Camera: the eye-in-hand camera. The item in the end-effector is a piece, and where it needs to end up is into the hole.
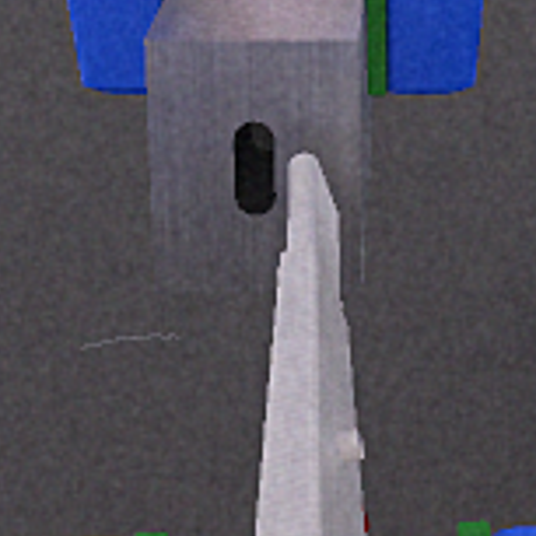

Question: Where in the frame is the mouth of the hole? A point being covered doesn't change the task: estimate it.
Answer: (254, 168)
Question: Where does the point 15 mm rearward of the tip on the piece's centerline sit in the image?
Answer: (314, 328)
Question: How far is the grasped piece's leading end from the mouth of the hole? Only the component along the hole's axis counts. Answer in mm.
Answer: 2.9 mm
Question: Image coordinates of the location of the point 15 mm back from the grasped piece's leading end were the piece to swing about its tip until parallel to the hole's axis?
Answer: (298, 296)
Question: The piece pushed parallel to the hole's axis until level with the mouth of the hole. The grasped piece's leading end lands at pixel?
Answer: (316, 172)
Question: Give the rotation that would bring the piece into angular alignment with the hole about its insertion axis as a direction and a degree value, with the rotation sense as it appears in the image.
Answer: clockwise 17 deg
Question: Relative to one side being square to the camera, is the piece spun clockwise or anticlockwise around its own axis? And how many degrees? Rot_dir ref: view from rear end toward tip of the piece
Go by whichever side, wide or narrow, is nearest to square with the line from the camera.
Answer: 18 deg anticlockwise
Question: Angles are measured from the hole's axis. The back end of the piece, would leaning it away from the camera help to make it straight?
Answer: No
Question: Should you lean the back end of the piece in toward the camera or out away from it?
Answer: toward
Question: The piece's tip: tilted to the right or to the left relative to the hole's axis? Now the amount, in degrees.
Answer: 5 deg left
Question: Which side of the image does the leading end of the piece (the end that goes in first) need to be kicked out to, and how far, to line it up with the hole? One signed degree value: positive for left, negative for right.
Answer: -5°
